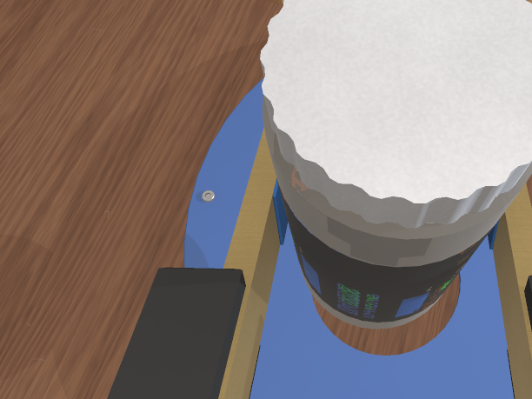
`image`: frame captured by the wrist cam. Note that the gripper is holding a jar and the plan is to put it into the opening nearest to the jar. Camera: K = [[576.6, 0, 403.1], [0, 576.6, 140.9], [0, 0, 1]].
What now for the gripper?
Tilt the jar's rear end 3 deg to the far side, pivoting on its leading end. Move the jar 5.3 mm right and 4.0 mm to the far side. Then guide it straight in.
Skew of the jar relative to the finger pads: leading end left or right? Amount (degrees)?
left, 3 deg
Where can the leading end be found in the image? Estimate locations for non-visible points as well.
[377, 249]
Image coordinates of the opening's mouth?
[386, 276]
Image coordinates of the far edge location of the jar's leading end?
[391, 185]
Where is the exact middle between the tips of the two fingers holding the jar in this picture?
[389, 148]
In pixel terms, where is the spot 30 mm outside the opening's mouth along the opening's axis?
[391, 253]
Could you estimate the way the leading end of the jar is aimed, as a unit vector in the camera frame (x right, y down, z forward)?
[-0.09, 0.44, 0.89]
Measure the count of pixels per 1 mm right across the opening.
2.4
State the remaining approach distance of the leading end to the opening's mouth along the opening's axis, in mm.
43.4 mm
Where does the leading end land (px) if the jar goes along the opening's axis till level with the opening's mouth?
[372, 283]
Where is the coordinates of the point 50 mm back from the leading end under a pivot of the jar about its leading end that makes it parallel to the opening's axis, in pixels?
[387, 191]
